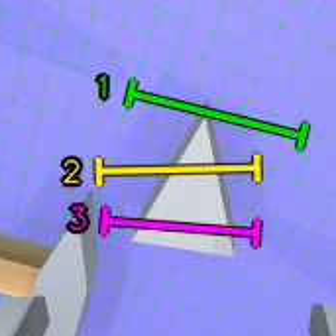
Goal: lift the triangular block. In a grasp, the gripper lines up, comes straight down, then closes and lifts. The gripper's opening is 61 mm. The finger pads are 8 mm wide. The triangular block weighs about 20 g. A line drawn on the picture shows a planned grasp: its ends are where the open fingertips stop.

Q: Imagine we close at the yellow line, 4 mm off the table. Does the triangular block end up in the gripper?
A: Yes
